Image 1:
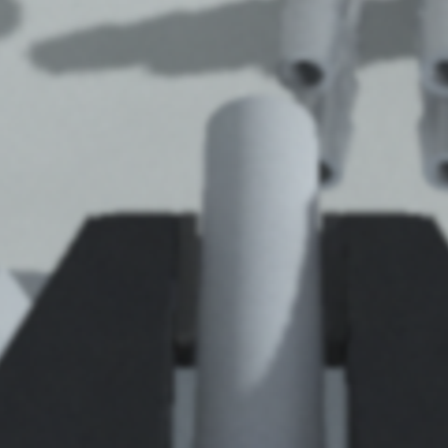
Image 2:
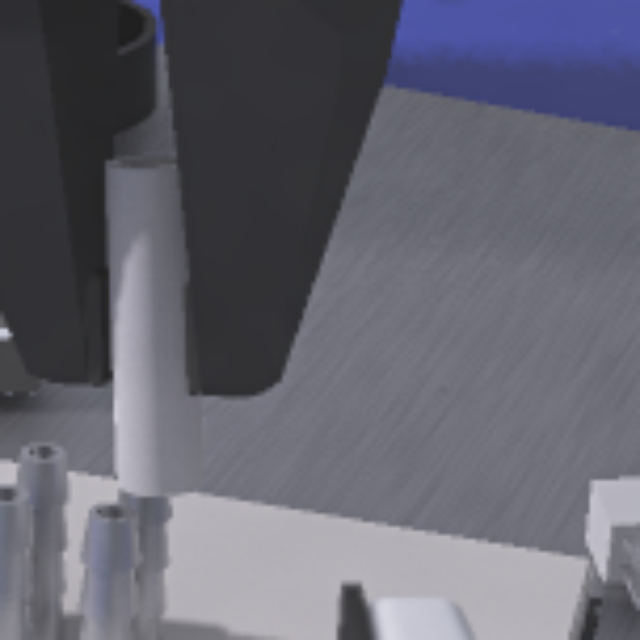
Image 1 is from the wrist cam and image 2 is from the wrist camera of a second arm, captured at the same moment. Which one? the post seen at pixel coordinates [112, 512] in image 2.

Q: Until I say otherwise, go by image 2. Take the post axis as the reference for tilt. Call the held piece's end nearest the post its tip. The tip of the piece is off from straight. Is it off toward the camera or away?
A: toward
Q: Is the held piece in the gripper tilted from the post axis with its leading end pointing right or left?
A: right
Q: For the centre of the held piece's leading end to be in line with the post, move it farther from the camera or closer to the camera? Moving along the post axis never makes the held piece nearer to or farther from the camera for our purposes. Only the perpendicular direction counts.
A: closer
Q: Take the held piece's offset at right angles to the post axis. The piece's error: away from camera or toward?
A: Away from the camera.
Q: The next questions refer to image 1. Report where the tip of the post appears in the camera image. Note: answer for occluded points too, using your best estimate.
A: (305, 74)
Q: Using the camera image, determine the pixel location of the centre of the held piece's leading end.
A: (260, 129)
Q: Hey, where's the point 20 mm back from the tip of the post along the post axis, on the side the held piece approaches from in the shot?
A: (283, 227)
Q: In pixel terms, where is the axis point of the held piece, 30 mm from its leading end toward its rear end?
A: (259, 389)
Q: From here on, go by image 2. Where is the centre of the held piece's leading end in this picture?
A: (161, 484)
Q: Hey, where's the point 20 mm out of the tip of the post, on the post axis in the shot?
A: (118, 363)
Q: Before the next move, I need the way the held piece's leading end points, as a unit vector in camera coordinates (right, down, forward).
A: [0.04, 0.97, 0.24]
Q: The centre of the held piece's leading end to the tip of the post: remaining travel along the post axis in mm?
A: 2.4 mm
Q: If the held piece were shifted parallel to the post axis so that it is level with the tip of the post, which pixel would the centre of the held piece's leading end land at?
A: (160, 501)
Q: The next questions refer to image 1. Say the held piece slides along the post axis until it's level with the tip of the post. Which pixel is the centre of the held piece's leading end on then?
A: (263, 112)
